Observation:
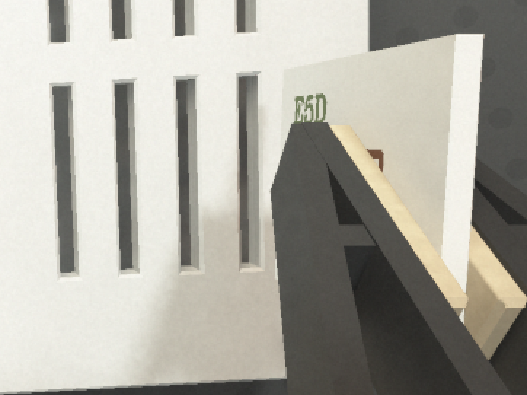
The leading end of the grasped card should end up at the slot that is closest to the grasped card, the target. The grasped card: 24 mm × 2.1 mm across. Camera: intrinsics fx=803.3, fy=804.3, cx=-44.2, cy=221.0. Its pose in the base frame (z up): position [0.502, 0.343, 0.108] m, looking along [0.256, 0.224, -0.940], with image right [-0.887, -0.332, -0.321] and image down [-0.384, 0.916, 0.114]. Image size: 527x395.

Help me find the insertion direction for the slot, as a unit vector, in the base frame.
[0.30, 0.13, -0.95]
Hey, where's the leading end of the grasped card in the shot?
(287, 175)
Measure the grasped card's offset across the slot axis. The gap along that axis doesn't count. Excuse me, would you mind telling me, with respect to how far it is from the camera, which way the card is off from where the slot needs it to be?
Too far from the camera
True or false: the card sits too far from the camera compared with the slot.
True
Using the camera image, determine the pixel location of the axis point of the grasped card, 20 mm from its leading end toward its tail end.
(378, 186)
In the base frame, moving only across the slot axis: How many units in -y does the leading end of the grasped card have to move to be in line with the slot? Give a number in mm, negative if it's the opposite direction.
0
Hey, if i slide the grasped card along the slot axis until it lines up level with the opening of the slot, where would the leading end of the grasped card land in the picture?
(258, 172)
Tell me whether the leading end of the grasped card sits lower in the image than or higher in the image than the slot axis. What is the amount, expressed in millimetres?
0 mm
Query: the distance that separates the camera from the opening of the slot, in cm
10.8 cm
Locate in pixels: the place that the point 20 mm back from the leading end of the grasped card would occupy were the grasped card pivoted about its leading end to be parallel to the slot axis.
(378, 185)
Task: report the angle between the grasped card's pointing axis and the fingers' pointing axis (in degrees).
34 degrees
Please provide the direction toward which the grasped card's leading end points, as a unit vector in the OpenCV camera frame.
[0.00, -0.11, 0.99]
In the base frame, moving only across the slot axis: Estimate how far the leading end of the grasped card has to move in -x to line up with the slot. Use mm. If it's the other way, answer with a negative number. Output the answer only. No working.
-1
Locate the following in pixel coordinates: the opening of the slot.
(250, 173)
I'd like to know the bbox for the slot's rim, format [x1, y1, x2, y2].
[239, 75, 261, 268]
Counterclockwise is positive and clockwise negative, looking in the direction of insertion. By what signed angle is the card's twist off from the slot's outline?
-3°
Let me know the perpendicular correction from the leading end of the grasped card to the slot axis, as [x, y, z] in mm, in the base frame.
[0.9, 0.4, 0.3]
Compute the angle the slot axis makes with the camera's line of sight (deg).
20 degrees
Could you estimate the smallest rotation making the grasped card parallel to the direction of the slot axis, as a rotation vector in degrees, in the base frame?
[0, 0, 0]
